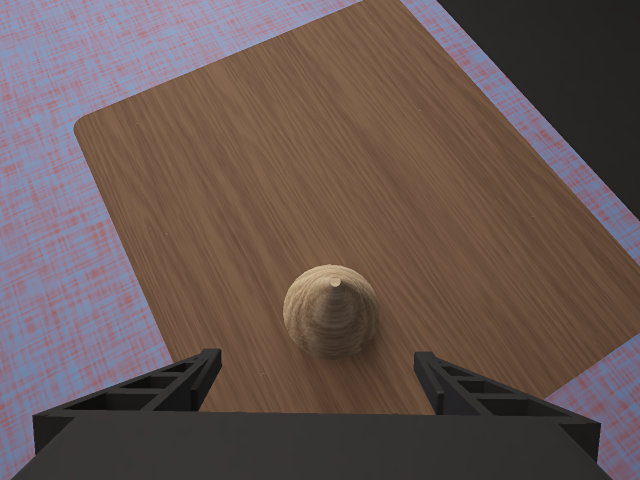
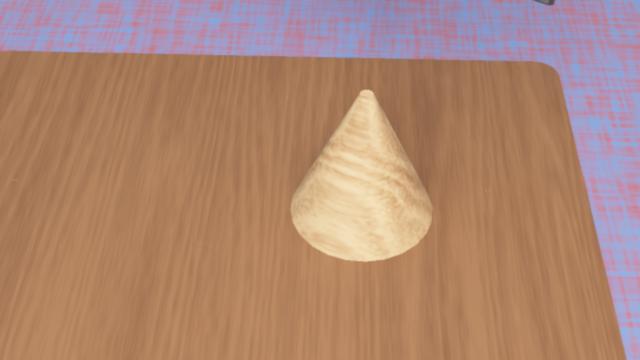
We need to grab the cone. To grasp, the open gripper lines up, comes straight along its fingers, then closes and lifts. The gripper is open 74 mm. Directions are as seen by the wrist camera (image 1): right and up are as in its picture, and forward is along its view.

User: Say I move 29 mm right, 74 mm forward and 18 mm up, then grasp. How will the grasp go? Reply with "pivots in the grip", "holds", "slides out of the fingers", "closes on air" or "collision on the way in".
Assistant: holds
